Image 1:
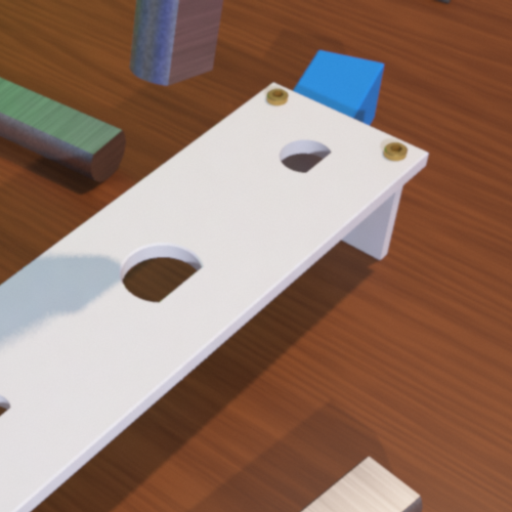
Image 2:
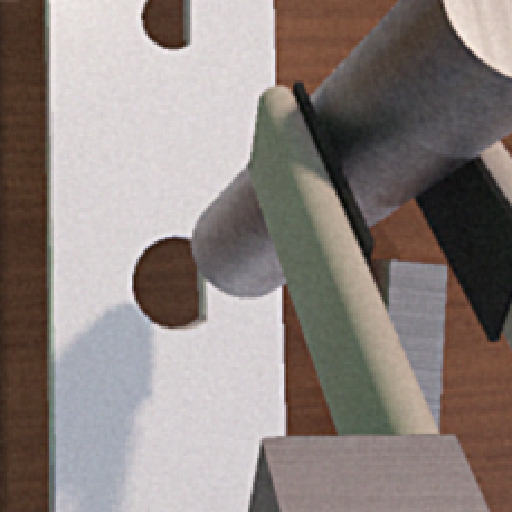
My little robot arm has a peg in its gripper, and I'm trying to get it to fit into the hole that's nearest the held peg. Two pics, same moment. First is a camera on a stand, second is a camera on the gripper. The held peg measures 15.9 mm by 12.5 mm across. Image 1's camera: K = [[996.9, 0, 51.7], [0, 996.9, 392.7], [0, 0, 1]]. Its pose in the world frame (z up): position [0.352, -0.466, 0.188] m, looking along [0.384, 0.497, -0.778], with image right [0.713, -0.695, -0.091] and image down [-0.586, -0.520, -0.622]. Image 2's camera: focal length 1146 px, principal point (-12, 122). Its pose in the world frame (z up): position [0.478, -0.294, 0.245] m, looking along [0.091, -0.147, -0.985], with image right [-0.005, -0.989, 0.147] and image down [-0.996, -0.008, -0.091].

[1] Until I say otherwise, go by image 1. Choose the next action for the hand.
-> Tilt the peg's rear end 7 degrees left and 14 degrees towards the camera, pivoting on its leading end. Shift the peg 0.22 cm left and 0.81 cm towards the camera. Then guide it straight in.
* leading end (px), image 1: (171, 70)
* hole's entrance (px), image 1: (161, 272)
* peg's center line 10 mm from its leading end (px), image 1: (178, 15)
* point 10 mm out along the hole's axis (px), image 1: (161, 237)
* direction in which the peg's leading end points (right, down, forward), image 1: [-0.05, 0.78, 0.62]
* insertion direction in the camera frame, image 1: [0.09, 0.62, 0.78]
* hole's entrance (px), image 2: (177, 282)
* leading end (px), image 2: (242, 246)
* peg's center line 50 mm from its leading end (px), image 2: (372, 136)
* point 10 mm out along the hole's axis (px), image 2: (194, 285)
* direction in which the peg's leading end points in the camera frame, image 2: [-0.08, 0.35, 0.94]
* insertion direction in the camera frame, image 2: [-0.15, 0.09, 0.98]
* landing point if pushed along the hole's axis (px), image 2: (157, 243)
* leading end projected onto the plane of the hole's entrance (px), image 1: (171, 245)
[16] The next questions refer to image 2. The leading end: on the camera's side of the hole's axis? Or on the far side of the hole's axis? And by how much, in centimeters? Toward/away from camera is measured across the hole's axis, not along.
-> camera's side, 0.46 cm
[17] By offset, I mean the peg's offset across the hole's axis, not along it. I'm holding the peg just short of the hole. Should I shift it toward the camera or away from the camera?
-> I should shift it away from the camera.
